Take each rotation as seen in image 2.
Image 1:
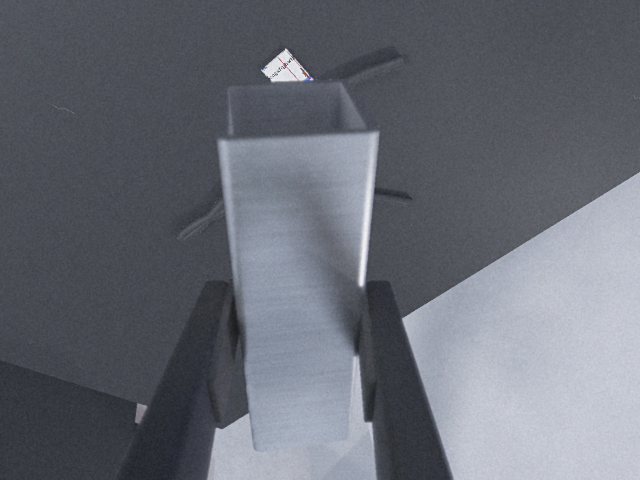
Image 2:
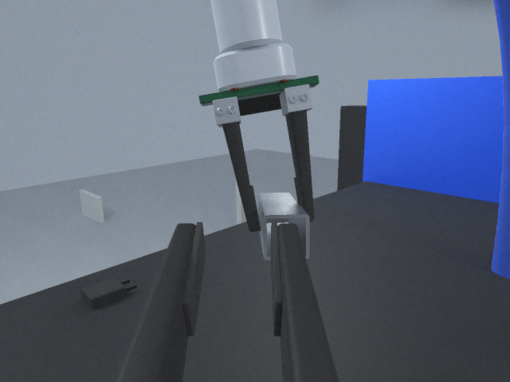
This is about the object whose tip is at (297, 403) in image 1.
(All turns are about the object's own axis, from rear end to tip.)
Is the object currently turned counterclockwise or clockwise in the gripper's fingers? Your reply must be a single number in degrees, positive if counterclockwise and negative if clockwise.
-8.8
